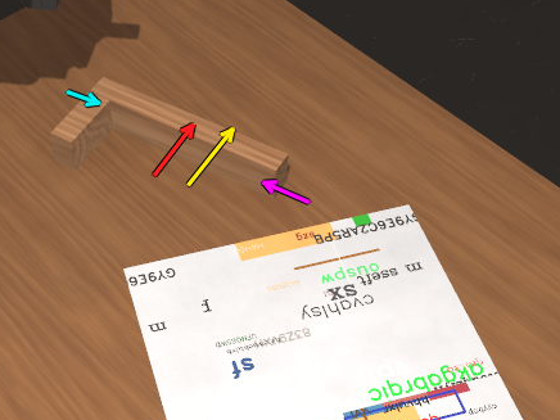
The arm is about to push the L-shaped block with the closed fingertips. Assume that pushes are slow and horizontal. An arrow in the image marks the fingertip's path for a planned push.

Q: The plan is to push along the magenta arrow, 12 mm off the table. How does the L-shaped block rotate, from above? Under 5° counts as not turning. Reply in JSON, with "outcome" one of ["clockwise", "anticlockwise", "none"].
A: {"outcome": "none"}
